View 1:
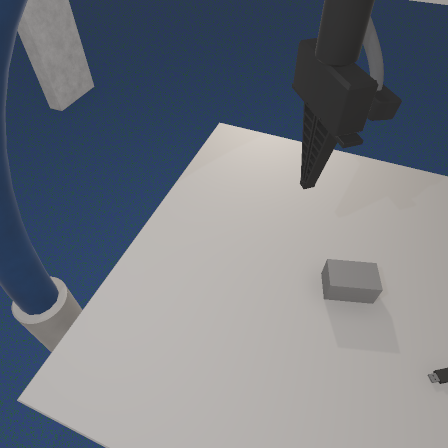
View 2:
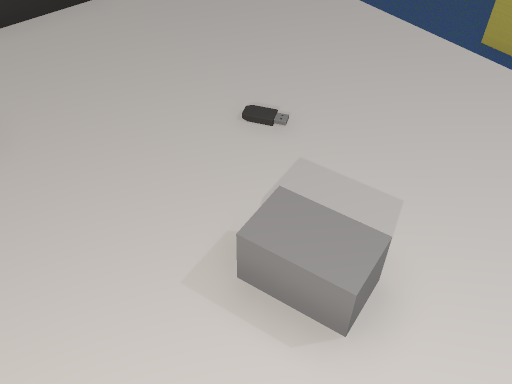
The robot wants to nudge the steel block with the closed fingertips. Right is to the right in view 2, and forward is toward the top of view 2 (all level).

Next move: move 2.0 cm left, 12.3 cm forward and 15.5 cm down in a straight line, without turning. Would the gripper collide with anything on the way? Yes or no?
No
